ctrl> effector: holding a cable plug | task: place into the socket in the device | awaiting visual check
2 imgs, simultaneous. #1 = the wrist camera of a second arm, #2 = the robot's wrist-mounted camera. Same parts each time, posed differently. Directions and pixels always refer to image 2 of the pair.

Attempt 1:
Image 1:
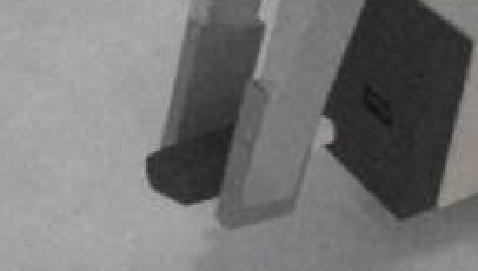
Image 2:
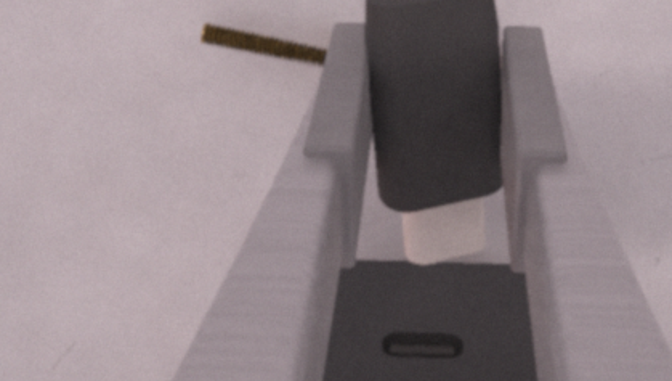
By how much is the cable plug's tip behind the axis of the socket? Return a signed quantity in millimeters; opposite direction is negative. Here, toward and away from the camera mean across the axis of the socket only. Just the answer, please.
3

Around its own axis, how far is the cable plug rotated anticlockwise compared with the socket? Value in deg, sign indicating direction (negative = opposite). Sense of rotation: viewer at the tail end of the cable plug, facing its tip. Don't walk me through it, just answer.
19.2

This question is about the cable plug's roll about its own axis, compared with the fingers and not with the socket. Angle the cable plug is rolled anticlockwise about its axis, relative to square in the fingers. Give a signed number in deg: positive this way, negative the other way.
19.3

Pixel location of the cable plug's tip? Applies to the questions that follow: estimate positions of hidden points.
(445, 249)

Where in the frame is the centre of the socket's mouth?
(422, 345)

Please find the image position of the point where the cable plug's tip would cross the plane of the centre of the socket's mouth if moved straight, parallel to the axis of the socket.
(443, 333)

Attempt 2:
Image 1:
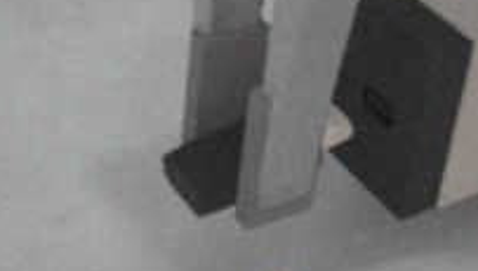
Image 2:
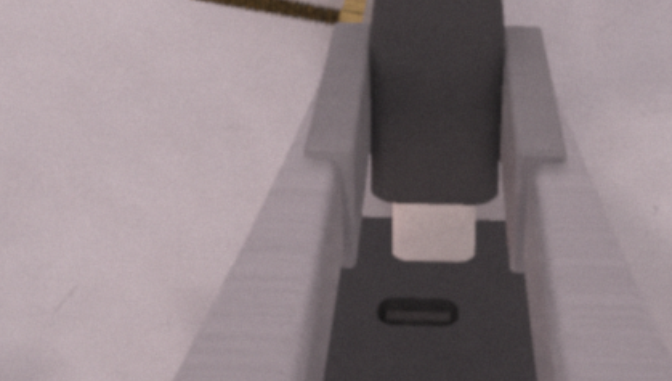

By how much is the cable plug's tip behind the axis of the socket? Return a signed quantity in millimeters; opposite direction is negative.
1

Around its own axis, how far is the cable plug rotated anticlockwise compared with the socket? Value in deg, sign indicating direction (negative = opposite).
0.1

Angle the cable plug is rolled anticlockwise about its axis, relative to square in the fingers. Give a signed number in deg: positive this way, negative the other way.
0.0

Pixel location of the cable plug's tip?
(433, 251)

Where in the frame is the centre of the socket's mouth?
(418, 311)

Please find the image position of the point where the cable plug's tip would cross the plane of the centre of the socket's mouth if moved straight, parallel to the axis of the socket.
(432, 305)
